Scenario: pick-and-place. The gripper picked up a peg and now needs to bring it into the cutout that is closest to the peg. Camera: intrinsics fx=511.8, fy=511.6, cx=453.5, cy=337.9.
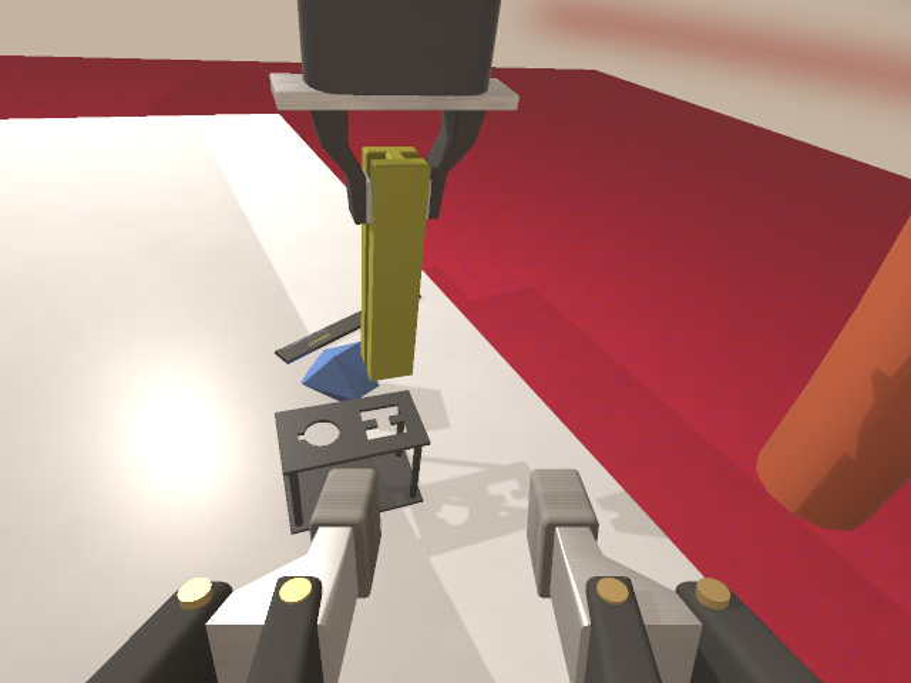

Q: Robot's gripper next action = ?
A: It's lined up and straight, so guide it straight in.
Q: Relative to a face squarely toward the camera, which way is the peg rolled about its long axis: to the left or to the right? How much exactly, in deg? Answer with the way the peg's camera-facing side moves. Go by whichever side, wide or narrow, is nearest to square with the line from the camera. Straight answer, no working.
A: right, 16 deg
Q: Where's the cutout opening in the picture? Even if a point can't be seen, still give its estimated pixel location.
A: (383, 420)
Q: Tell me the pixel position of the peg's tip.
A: (386, 365)
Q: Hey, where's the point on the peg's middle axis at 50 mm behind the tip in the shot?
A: (389, 289)
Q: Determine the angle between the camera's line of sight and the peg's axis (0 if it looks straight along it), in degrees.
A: 49 deg
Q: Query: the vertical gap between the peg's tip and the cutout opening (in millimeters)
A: 44.1 mm
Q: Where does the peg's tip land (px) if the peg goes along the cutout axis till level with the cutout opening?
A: (383, 420)
